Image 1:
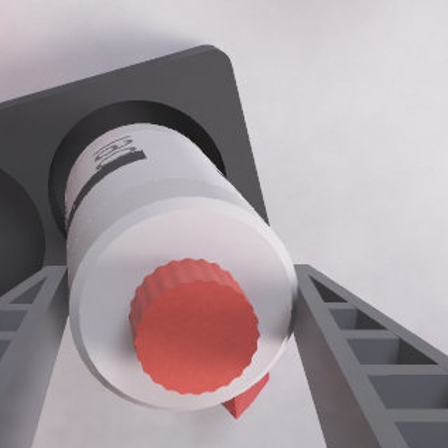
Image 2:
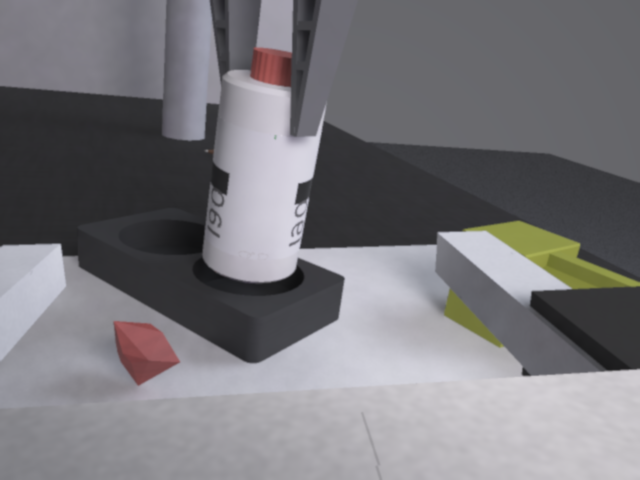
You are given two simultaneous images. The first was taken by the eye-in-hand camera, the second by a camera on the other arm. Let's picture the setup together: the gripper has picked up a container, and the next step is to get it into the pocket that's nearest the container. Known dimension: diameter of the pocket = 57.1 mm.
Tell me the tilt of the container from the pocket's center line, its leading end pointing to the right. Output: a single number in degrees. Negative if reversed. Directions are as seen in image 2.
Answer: -3
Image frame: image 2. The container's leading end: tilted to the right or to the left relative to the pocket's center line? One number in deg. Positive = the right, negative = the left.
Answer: -3
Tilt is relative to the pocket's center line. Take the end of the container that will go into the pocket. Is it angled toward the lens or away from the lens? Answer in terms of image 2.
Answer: Away from the lens
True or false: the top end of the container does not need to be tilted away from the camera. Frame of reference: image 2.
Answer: False
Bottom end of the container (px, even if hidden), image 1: [141, 198]
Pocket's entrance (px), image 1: [138, 191]
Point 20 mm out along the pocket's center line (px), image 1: [138, 207]
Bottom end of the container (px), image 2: [249, 261]
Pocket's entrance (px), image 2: [249, 271]
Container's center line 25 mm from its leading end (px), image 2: [256, 216]
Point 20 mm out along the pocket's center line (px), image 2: [252, 234]
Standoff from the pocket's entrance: 6 mm
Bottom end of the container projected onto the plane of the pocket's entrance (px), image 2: [248, 272]
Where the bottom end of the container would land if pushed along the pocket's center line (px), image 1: [141, 194]
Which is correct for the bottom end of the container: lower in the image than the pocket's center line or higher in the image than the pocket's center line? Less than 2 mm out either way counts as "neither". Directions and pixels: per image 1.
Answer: neither
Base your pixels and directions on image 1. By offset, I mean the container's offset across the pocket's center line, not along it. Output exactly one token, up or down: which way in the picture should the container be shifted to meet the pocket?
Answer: up
